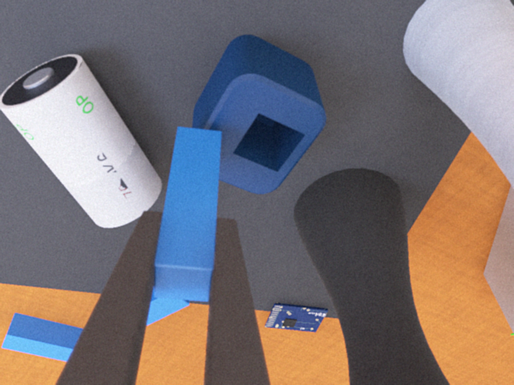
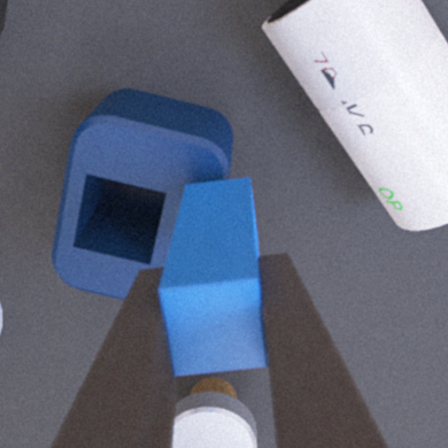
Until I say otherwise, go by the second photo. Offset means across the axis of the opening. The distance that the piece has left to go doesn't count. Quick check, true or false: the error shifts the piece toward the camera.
True
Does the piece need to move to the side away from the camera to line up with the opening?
Yes
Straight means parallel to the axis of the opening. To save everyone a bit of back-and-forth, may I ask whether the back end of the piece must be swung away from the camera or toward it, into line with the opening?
Away
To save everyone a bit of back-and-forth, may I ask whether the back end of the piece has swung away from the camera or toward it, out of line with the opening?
Toward
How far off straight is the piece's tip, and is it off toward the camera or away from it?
4°, away from the camera
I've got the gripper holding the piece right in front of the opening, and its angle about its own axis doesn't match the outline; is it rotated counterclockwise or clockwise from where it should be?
It's rotated 21° counterclockwise from where it should be.
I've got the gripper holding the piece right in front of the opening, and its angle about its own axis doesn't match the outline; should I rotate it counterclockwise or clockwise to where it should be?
Rotate it 21° clockwise.
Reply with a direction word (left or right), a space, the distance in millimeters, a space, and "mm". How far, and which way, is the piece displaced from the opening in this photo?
right 22.4 mm
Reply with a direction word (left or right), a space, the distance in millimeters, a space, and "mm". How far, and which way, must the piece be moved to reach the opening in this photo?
left 22.4 mm
